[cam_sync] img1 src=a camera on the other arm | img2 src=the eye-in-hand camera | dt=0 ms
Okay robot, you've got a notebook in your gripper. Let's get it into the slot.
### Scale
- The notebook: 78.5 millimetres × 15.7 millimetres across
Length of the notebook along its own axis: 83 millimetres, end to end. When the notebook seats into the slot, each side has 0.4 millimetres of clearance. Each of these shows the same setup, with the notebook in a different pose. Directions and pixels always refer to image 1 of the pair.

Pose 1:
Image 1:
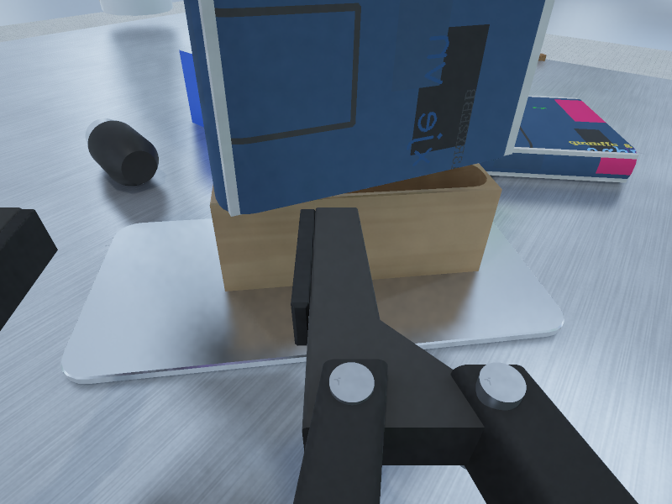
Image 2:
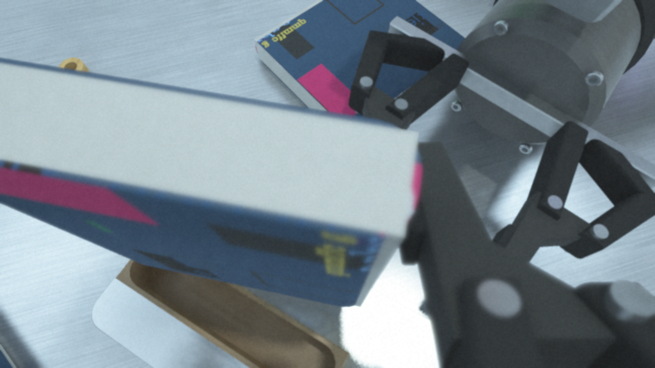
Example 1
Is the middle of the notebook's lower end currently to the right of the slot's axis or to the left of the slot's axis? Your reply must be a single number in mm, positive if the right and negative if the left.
4.8
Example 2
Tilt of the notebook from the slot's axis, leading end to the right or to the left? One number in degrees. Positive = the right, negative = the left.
0.1
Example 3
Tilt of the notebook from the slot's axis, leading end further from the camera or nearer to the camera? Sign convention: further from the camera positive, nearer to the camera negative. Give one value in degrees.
-1.2
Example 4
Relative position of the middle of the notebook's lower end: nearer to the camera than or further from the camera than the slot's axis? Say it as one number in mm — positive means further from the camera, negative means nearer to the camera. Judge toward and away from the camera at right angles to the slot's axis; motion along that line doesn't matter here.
-16.4
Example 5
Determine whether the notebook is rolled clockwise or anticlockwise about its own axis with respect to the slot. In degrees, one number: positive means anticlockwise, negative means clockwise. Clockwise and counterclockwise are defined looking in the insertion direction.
18.3

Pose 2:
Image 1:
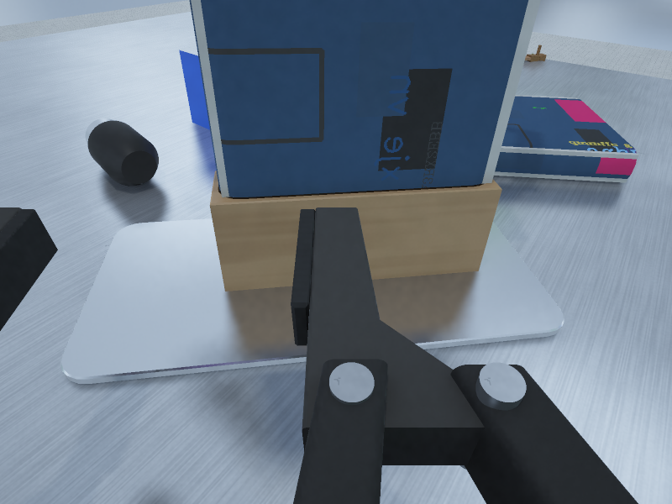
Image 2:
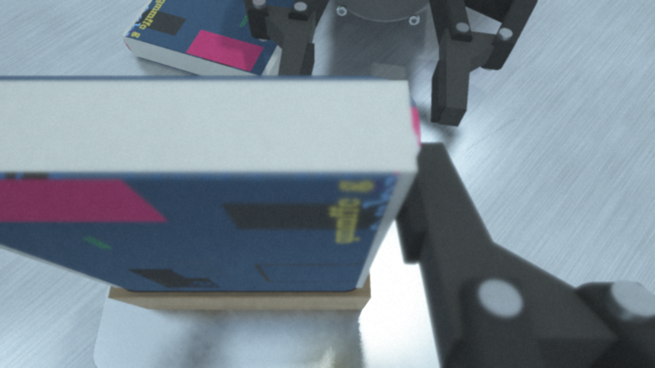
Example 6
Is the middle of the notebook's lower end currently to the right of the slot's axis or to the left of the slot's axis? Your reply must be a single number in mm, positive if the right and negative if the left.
0.0
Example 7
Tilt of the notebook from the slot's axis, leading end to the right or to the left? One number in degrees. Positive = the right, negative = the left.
0.0
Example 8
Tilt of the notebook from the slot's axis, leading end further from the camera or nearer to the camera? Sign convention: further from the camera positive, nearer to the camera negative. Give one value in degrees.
0.0
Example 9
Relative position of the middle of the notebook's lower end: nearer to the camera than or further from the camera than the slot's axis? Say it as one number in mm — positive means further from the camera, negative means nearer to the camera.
0.0
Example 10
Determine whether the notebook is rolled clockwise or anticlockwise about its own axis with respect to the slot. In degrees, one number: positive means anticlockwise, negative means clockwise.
0.0
